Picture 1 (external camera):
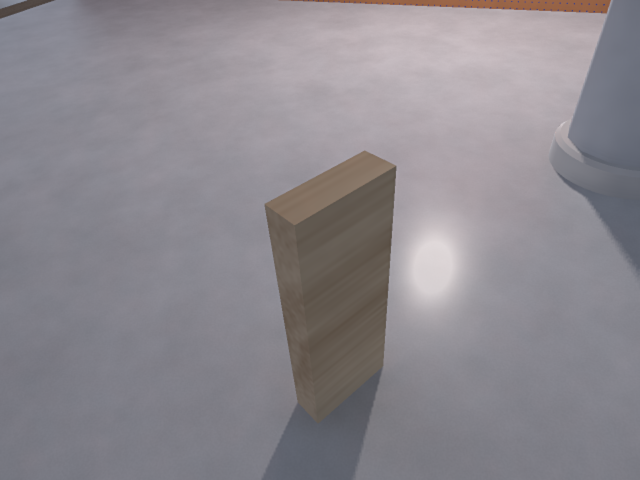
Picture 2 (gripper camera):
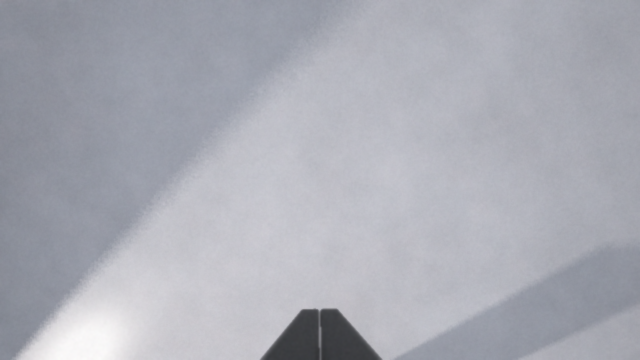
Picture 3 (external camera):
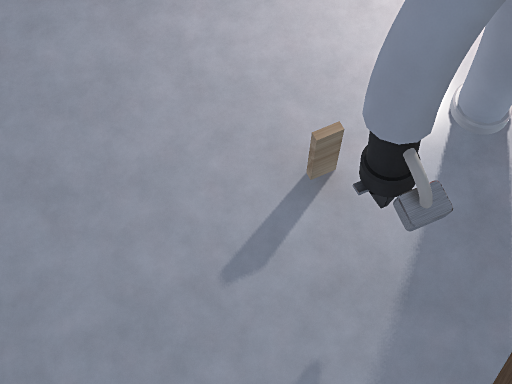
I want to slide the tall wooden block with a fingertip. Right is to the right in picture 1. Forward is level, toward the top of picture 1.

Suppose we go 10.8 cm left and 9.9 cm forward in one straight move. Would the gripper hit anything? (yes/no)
yes
